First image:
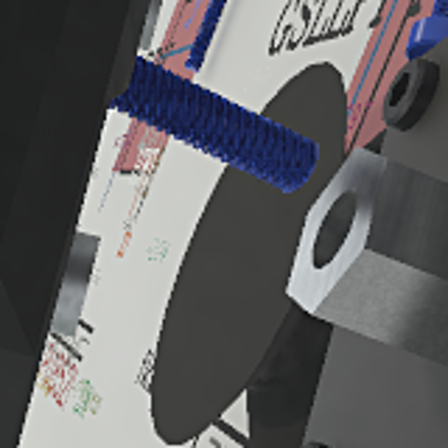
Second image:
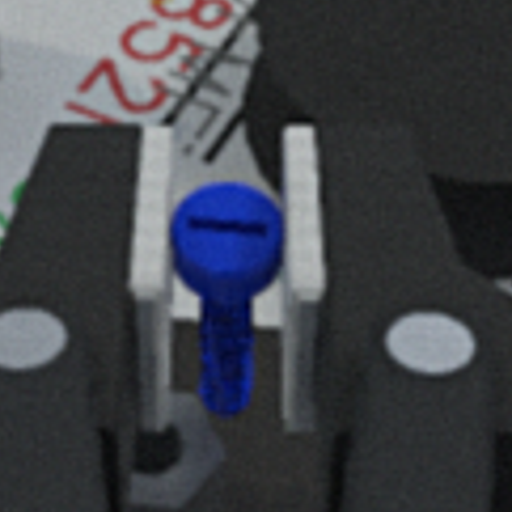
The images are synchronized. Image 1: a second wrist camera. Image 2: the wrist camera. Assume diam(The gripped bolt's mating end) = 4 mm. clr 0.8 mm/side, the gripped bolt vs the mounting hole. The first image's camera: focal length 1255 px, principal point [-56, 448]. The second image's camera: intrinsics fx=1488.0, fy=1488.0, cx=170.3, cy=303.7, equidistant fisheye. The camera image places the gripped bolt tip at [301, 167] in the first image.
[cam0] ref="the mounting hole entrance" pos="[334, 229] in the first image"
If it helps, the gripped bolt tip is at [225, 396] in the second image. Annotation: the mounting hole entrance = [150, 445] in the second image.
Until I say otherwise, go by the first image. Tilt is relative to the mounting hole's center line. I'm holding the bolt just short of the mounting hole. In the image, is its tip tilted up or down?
Down
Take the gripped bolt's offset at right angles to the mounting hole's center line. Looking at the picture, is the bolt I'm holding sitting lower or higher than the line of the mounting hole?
higher
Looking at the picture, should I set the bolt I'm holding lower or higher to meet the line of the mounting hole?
lower
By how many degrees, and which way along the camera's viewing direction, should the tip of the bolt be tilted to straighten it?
8° toward the camera
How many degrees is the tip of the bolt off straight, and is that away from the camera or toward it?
8°, away from the camera
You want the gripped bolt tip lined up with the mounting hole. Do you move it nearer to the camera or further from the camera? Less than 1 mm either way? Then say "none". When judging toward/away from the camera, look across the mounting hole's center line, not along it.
nearer
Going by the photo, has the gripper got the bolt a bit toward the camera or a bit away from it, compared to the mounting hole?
A bit away from the camera, 6.4 mm.
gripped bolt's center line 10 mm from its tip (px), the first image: [180, 108]
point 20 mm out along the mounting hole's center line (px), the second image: [146, 292]
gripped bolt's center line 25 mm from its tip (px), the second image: [227, 233]
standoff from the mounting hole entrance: 1.7 mm
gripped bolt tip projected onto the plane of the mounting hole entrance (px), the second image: [225, 407]
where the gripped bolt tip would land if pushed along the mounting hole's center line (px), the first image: [323, 176]
